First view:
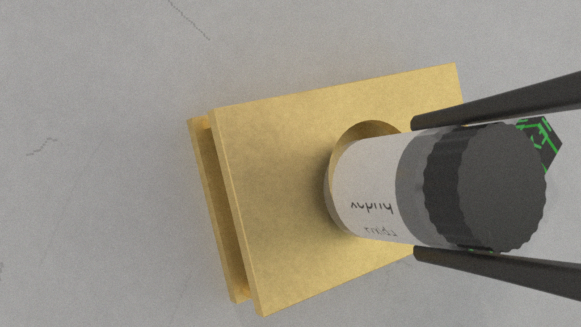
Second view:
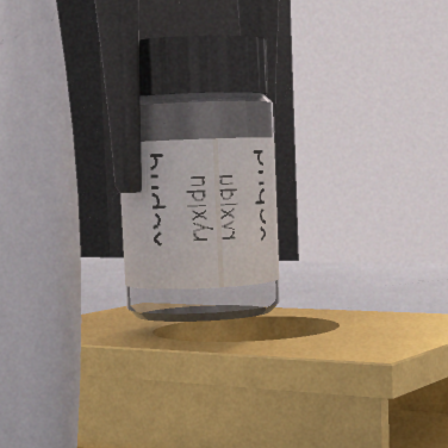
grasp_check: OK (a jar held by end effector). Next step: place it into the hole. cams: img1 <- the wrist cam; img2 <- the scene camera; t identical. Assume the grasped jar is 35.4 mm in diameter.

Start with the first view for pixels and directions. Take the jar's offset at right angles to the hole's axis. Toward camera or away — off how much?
9.3 mm toward the camera.

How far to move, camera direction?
9.3 mm away from the camera.

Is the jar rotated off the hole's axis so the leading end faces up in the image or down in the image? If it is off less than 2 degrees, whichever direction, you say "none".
none

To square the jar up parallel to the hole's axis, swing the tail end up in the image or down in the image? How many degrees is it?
0 degrees

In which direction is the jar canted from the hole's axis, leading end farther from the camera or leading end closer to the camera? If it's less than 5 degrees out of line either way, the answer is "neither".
neither

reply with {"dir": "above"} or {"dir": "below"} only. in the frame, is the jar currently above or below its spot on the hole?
{"dir": "below"}

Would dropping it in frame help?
No
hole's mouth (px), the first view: (376, 176)
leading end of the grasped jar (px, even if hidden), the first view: (362, 188)
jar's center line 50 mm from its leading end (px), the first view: (469, 187)
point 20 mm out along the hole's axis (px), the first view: (412, 174)
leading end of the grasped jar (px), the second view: (203, 313)
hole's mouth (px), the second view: (246, 328)
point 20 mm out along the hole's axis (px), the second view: (242, 241)
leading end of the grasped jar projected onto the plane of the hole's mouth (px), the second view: (204, 327)
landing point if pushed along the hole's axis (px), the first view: (356, 188)
